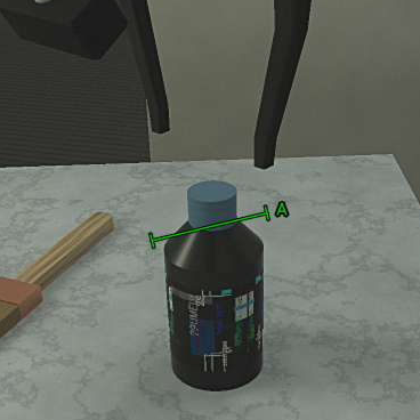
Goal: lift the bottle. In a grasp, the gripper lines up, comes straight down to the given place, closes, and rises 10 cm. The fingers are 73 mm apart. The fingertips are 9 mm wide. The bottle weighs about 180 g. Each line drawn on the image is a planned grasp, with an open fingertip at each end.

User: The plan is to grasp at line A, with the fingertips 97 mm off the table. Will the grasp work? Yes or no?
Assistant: Yes
